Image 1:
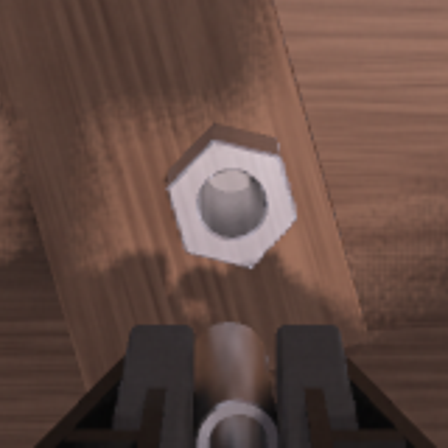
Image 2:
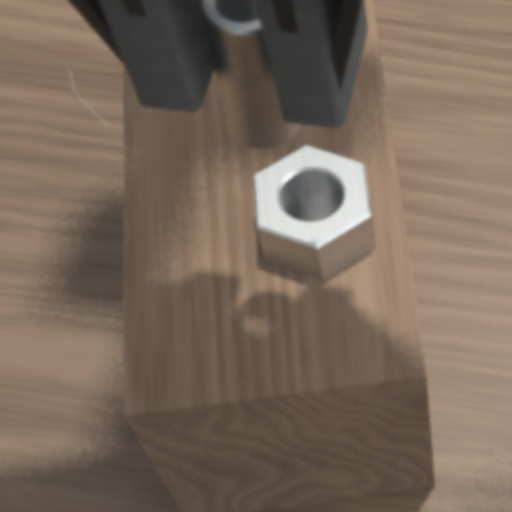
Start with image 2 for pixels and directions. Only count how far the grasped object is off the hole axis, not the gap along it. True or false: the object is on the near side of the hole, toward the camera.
True
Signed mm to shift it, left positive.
-4 mm
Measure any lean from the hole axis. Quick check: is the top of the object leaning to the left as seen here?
No.
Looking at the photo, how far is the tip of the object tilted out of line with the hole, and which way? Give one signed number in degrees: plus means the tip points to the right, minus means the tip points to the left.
-2.6°
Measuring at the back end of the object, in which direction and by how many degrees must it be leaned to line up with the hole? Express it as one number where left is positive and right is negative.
+2.6°
